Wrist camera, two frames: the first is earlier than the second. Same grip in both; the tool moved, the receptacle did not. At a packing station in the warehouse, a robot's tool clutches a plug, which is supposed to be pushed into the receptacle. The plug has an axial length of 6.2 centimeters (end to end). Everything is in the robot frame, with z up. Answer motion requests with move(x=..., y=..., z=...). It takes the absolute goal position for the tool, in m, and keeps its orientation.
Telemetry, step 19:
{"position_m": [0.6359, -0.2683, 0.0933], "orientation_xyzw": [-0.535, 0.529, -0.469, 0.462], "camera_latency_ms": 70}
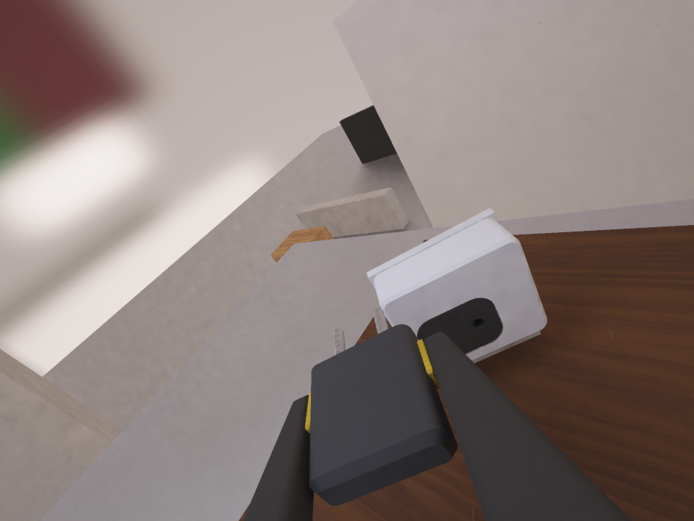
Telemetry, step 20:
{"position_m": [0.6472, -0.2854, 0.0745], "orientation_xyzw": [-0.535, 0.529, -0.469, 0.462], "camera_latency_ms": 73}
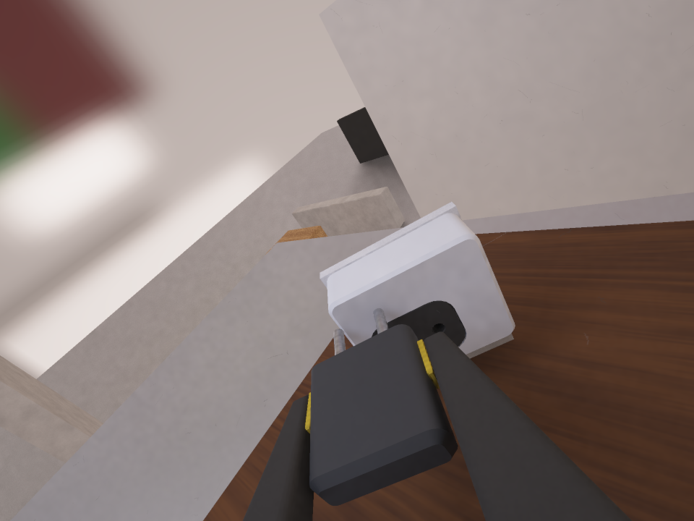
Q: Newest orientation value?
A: [-0.535, 0.529, -0.469, 0.462]
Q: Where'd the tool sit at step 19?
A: [0.6359, -0.2683, 0.0933]
